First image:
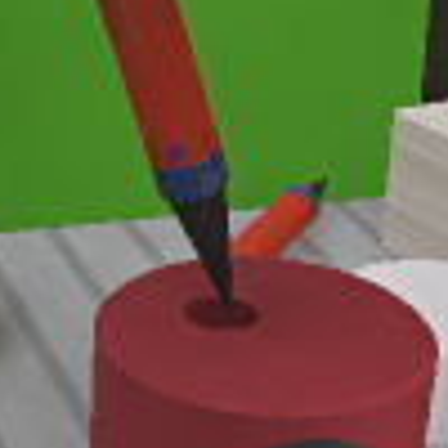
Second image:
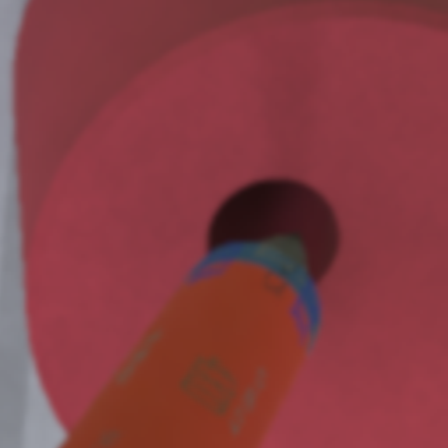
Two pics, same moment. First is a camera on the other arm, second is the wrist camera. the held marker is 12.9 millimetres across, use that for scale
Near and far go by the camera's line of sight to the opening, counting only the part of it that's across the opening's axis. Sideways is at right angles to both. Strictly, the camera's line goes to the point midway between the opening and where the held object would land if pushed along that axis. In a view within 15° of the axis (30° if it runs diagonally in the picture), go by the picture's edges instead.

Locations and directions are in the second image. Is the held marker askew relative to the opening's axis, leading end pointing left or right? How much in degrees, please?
14 degrees right
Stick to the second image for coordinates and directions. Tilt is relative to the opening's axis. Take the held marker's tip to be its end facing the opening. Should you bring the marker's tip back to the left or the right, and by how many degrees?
The left, 14°
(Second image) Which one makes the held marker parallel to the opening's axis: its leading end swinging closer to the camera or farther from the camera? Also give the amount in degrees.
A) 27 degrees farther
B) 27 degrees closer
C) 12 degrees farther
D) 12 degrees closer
D
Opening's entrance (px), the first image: [220, 313]
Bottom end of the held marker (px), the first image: [231, 309]
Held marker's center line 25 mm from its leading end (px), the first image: [194, 185]
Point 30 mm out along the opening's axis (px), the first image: [231, 156]
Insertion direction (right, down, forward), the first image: [0.02, 0.89, 0.46]
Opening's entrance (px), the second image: [272, 240]
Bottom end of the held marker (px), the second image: [295, 238]
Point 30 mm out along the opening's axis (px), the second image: [314, 368]
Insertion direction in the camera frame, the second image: [0.01, -0.46, 0.89]
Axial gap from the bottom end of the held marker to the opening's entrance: 0.4 mm
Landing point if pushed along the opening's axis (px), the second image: [295, 236]
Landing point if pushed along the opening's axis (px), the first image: [230, 310]
